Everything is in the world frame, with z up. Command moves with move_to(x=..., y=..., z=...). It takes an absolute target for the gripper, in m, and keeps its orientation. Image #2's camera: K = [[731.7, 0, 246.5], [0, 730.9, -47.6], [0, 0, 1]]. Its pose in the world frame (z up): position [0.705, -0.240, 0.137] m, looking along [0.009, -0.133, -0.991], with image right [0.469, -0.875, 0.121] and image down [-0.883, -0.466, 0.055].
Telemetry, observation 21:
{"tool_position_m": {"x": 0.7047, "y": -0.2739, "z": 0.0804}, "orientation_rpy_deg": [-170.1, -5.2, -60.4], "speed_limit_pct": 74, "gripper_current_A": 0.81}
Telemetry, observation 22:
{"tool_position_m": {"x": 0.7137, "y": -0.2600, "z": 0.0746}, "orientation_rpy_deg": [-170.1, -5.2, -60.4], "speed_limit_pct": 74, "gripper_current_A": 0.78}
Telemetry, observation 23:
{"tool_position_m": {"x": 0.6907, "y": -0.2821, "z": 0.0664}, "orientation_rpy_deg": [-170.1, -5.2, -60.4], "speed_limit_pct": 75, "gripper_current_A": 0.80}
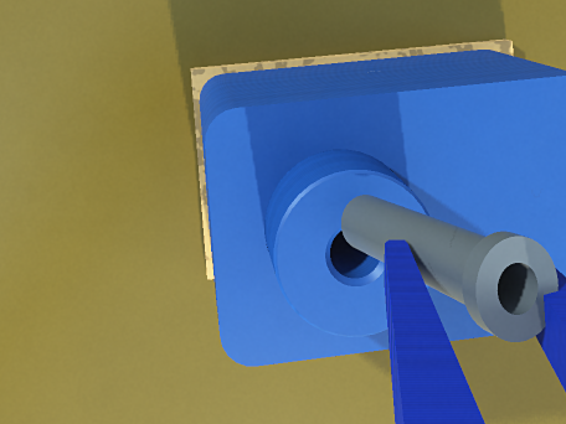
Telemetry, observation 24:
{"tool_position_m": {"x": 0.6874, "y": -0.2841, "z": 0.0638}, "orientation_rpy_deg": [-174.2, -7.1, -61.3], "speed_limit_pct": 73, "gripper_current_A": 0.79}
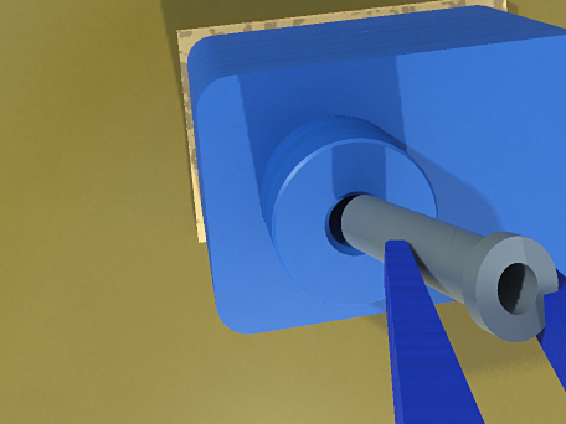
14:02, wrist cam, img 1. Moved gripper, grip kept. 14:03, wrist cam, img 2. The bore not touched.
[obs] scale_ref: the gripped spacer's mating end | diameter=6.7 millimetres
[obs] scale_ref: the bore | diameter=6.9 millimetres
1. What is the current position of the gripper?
{"x": 0.6874, "y": -0.2841, "z": 0.0638}

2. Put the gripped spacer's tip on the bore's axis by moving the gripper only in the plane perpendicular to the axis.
move_to(x=0.6865, y=-0.2838, z=0.0638)

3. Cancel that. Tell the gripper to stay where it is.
move_to(x=0.6874, y=-0.2841, z=0.0638)

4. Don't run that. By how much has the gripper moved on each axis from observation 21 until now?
{"x": -0.0173, "y": -0.0102, "z": -0.0166}
